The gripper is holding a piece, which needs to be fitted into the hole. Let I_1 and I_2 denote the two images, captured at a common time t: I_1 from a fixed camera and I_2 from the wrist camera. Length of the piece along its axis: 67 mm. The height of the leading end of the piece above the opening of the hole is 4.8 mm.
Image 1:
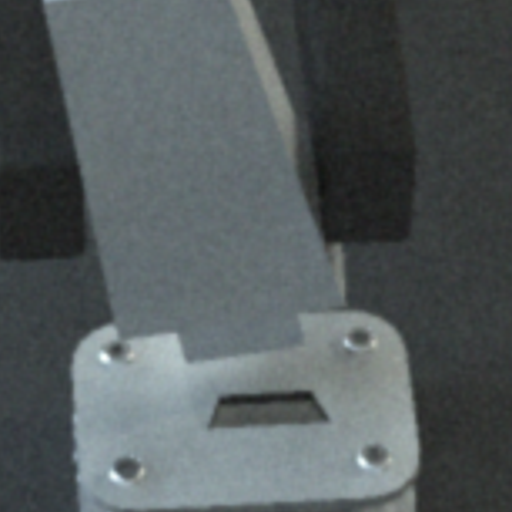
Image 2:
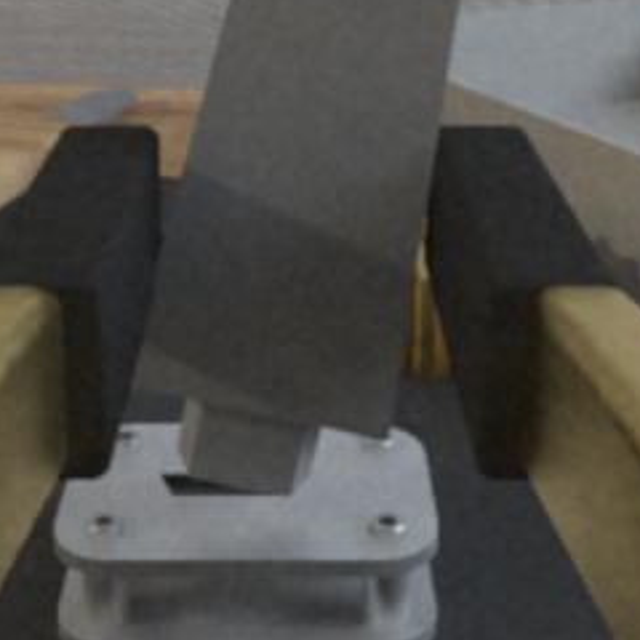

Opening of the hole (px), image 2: (224, 484)
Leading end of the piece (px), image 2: (240, 477)
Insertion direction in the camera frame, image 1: [-0.01, 0.61, 0.79]
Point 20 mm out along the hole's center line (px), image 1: (270, 297)
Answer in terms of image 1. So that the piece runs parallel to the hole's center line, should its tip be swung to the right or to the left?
Left
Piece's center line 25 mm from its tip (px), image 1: (205, 207)
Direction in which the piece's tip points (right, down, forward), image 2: [-0.21, 0.96, 0.19]
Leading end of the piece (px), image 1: (245, 339)
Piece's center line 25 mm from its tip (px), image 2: (288, 257)
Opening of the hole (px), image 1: (267, 409)
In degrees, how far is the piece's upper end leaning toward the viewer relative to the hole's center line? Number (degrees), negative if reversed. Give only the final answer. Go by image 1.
3.2
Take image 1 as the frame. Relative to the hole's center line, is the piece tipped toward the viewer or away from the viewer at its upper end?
Toward
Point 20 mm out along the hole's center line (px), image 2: (222, 317)
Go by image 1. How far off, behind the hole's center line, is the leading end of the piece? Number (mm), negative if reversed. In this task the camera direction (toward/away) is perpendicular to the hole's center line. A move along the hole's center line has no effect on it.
7
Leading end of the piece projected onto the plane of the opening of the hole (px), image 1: (245, 366)
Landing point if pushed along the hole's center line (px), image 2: (240, 518)
